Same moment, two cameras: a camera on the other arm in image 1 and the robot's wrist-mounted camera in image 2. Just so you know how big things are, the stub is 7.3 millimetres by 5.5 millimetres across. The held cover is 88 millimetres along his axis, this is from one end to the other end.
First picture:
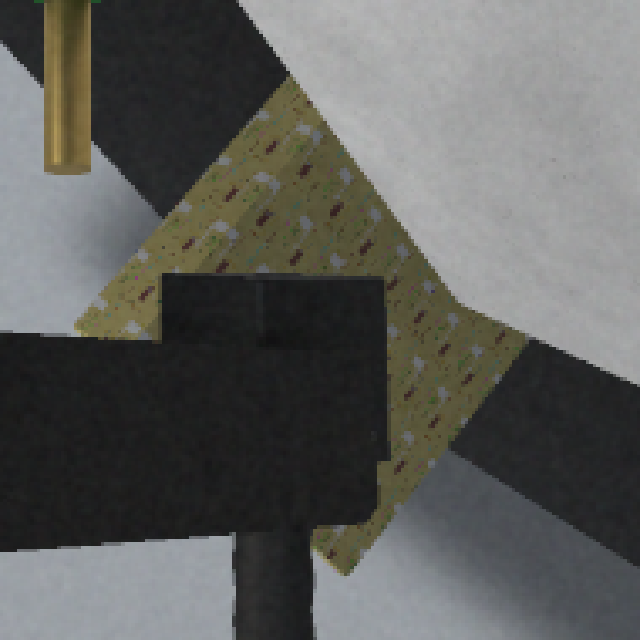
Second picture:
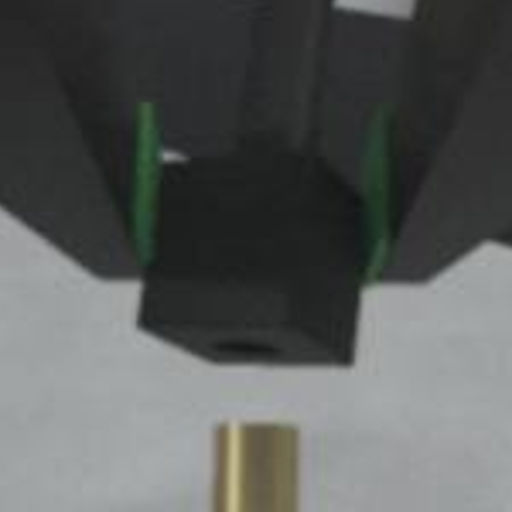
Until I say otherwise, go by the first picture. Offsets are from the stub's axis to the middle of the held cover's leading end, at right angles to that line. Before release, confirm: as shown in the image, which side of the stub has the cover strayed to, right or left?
Right
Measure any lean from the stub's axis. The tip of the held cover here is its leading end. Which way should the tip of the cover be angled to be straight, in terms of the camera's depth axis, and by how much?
Away from the camera, 7°
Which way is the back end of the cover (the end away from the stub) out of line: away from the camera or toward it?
Away from the camera
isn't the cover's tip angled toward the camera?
yes
